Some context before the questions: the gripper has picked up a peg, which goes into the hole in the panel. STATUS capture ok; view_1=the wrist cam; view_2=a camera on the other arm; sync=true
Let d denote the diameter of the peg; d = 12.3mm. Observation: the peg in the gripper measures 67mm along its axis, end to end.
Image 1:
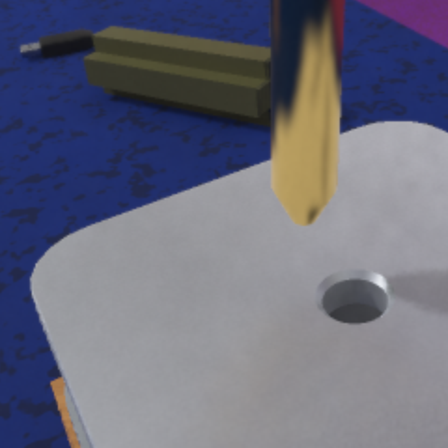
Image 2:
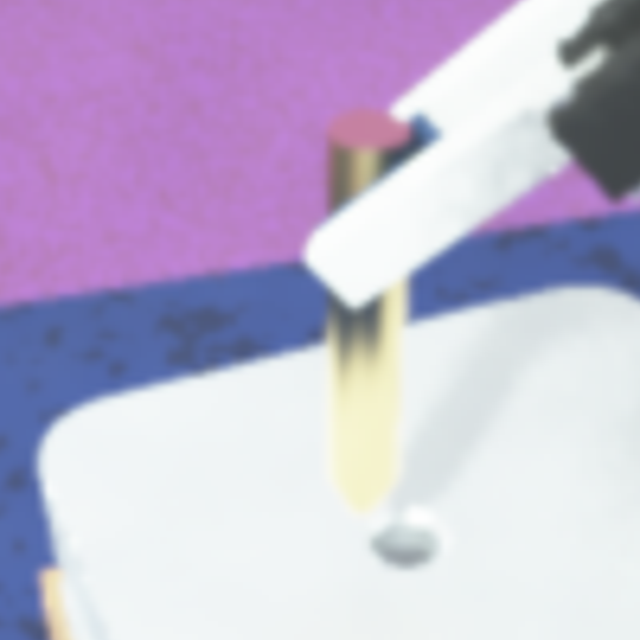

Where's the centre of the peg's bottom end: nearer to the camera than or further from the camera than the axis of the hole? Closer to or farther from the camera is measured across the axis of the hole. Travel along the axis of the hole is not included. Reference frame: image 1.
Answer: further

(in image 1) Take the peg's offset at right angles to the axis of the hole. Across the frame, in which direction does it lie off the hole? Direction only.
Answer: left

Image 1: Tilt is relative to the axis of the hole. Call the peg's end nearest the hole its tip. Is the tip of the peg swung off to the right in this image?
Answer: No.
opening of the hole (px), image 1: (354, 295)
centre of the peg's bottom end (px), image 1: (303, 217)
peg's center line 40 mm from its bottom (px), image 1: (307, 18)
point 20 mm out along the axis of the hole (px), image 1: (350, 207)
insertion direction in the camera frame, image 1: [0.09, 0.89, 0.44]
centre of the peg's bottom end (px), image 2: (362, 506)
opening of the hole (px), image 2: (406, 538)
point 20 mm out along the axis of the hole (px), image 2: (408, 450)
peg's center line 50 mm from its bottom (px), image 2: (366, 237)
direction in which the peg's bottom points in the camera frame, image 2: [0.00, 0.70, 0.71]
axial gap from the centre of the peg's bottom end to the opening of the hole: 14.0 mm
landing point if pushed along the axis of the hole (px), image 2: (362, 567)
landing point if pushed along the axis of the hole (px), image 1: (308, 276)

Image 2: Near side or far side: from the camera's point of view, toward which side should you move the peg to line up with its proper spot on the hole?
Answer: Far side

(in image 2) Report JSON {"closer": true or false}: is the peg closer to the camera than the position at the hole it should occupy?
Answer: {"closer": true}
